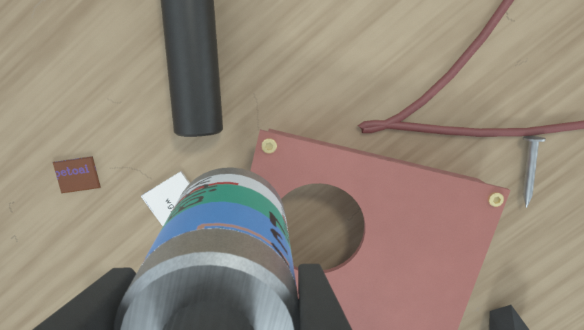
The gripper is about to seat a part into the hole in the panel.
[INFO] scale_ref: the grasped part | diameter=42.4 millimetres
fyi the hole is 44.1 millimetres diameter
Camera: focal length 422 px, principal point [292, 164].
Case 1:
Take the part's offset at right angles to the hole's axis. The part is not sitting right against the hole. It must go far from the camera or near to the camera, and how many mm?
Far from the camera, by 12.6 mm.
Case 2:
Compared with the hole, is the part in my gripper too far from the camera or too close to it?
It's too close to the camera.
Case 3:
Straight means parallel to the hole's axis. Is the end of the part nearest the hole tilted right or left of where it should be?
left
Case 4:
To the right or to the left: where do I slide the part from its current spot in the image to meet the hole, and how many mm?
To the right, 36.4 mm
